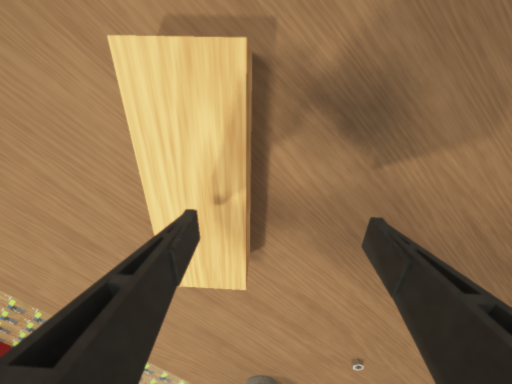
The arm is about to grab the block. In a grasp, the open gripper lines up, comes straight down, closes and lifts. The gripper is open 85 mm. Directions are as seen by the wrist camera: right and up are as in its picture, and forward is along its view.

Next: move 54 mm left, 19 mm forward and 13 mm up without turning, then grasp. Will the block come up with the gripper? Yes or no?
No

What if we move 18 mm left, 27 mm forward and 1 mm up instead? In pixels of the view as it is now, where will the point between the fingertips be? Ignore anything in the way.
[247, 219]

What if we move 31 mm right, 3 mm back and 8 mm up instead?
[343, 212]
